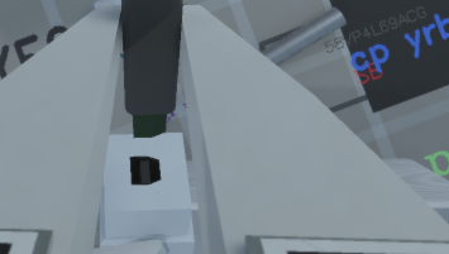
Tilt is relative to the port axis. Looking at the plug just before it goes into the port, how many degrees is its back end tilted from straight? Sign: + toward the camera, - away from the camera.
+5°

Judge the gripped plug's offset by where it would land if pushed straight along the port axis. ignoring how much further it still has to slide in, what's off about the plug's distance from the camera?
it's too close
